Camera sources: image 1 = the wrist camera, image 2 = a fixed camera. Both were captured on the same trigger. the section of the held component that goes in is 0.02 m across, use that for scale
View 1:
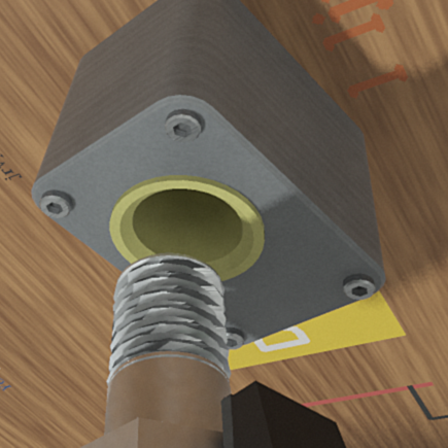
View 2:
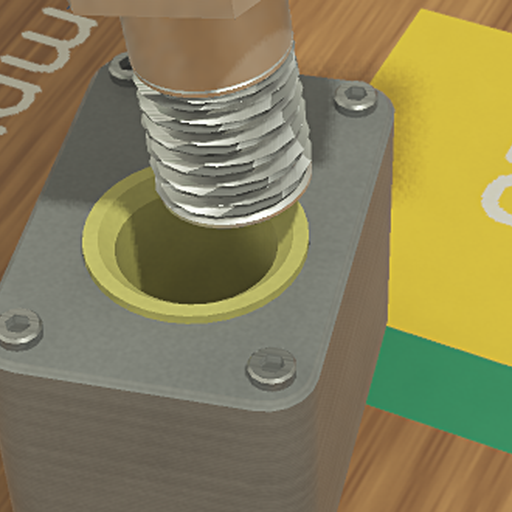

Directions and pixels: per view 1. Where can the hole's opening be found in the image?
[186, 235]
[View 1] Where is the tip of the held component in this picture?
[169, 287]
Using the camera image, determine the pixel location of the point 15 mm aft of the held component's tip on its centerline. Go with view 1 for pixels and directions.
[169, 361]
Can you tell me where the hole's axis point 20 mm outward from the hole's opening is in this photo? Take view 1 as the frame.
[174, 331]
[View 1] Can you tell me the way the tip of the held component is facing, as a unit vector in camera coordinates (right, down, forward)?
[0.00, -0.57, 0.82]
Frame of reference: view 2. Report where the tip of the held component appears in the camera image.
[235, 181]
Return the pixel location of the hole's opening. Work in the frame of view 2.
[195, 234]
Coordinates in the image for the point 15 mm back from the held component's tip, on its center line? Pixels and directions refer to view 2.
[217, 81]
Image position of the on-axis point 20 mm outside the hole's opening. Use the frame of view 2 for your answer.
[186, 112]
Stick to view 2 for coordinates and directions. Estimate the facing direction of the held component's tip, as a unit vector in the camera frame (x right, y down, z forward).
[0.13, 0.68, 0.72]
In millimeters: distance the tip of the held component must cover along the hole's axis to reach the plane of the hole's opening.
7.9 mm
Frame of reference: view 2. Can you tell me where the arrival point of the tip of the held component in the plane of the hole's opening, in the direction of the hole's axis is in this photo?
[238, 227]
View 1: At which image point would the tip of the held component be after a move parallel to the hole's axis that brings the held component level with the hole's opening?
[174, 252]
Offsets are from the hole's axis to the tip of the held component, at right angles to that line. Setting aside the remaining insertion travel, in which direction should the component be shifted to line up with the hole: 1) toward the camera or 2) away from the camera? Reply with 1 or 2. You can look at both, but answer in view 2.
1
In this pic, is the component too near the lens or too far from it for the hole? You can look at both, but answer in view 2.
Too far
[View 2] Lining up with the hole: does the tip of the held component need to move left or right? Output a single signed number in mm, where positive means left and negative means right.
5.5
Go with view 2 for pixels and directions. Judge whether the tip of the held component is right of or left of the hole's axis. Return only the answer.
right
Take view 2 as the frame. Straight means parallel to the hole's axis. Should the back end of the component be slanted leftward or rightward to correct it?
It should be slanted rightward.
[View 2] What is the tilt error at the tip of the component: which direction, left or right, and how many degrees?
Right, 6°
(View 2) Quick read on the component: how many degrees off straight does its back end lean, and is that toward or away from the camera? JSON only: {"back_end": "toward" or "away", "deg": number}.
{"back_end": "away", "deg": 4}
